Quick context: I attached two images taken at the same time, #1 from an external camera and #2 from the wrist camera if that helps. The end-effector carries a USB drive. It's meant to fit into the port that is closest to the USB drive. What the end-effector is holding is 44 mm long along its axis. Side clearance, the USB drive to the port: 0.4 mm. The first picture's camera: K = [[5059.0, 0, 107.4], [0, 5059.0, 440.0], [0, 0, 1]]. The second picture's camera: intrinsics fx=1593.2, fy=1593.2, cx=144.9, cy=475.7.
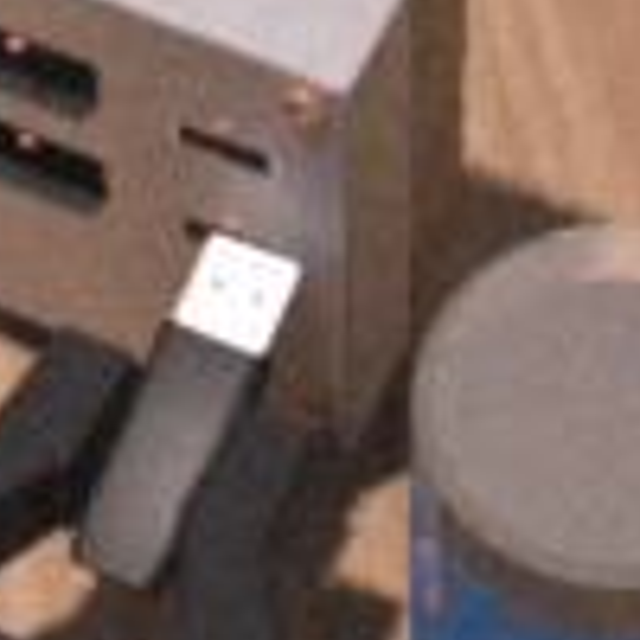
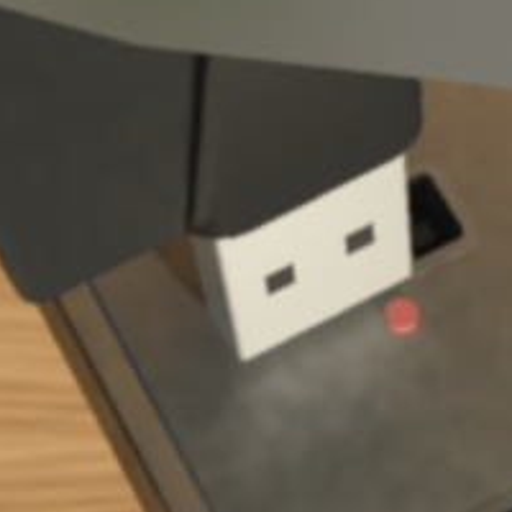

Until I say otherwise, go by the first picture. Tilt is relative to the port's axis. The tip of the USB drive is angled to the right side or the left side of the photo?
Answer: It is angled to the left side.
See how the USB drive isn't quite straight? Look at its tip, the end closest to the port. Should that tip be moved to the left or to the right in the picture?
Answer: Right
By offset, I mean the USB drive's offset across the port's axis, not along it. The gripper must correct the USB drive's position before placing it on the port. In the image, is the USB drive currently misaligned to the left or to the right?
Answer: To the right
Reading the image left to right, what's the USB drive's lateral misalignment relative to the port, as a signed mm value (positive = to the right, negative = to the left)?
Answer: +4 mm
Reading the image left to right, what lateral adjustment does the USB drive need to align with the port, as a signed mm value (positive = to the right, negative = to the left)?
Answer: -4 mm
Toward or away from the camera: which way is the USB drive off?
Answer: Toward the camera
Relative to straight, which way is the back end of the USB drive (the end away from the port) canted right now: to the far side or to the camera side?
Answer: Far side
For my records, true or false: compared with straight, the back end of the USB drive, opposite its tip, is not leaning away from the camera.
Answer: False
